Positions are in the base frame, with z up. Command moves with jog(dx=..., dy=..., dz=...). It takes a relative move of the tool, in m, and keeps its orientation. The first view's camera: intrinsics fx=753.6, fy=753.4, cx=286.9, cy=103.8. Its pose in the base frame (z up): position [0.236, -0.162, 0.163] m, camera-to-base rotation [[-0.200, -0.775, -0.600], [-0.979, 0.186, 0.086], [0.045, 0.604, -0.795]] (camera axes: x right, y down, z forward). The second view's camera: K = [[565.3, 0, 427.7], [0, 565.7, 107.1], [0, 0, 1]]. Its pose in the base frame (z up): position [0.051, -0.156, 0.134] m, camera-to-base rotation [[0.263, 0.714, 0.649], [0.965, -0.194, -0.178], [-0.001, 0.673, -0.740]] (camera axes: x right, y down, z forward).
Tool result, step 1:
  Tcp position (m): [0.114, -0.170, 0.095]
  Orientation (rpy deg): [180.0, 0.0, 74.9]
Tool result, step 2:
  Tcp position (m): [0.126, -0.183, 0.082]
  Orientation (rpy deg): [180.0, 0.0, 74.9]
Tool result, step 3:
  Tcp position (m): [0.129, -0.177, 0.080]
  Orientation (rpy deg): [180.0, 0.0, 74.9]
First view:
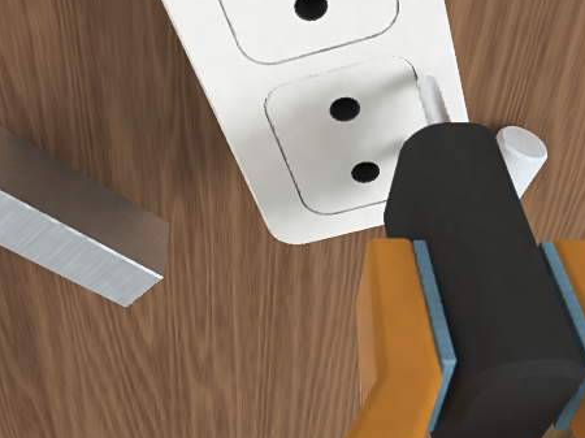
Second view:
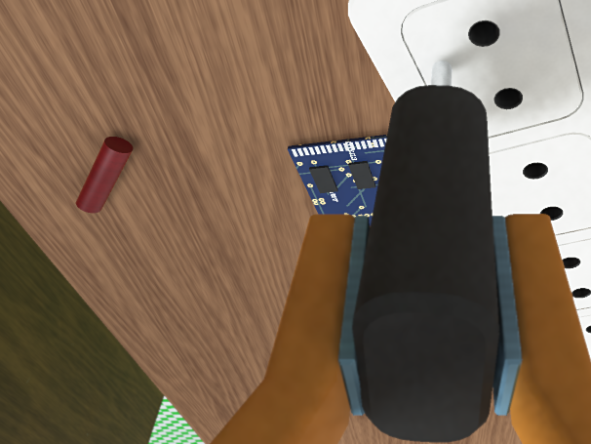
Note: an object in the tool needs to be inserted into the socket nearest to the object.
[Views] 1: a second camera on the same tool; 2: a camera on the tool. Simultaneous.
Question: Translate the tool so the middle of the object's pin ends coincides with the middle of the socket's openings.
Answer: jog(dx=-0.006, dy=0.014, dz=-0.002)
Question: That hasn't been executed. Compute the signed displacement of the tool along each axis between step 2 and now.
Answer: [0.003, 0.006, -0.002]
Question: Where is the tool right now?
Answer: [0.129, -0.177, 0.080]
